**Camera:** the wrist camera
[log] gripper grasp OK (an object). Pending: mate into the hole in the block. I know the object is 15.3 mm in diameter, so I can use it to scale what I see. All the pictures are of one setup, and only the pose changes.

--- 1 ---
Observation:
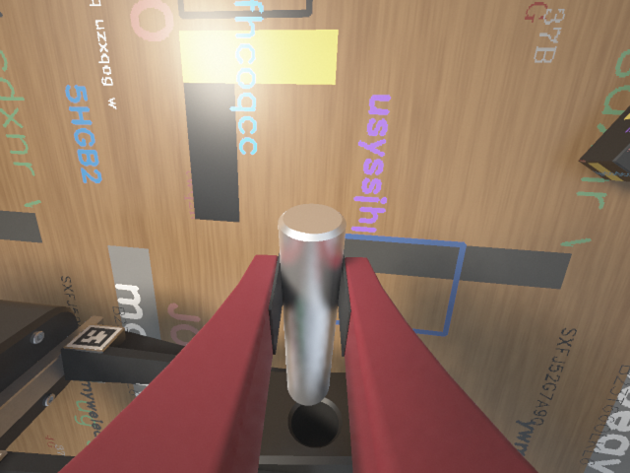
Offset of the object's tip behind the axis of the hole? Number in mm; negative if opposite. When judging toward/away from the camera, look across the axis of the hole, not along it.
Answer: +0.6
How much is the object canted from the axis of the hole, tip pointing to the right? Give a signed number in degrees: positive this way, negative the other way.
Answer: -1
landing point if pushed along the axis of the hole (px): [307, 417]
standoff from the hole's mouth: 16.5 mm

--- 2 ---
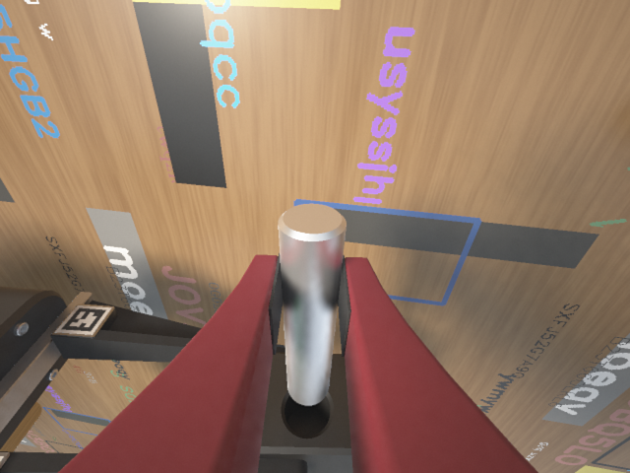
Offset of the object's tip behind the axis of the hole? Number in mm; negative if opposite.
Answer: +1.0
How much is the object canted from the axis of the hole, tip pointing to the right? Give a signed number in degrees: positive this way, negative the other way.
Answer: 0
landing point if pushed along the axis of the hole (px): [307, 405]
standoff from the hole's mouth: 15.8 mm

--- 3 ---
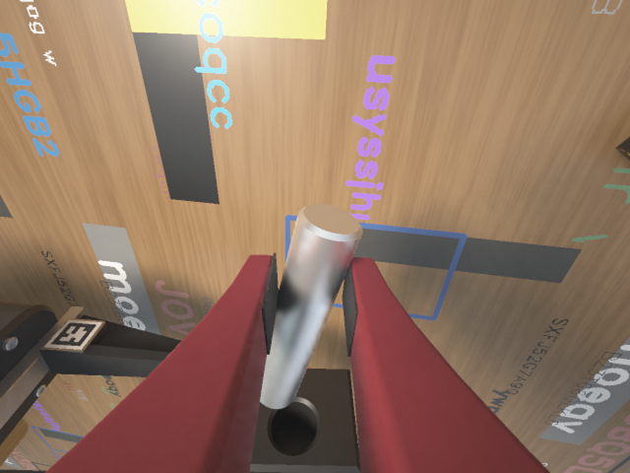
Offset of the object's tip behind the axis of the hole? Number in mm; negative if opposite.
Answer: +2.7
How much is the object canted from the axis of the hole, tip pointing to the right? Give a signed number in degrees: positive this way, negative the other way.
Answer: -13
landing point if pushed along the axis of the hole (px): [278, 418]
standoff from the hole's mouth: 22.3 mm
